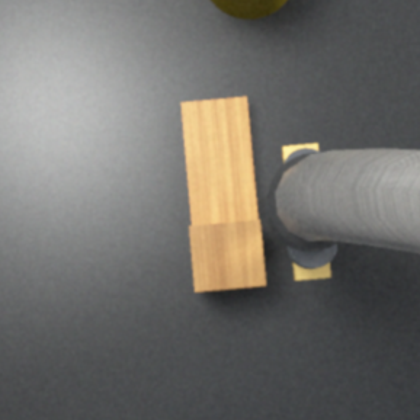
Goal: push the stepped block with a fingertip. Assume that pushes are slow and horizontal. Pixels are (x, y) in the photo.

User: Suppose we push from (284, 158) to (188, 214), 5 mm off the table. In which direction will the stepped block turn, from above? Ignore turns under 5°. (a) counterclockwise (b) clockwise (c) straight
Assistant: a
